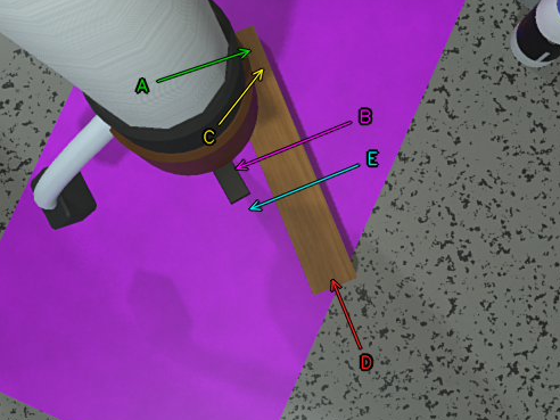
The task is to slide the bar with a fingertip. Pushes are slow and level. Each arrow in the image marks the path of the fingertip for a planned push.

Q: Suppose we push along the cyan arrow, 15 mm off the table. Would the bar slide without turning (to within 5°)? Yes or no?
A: No
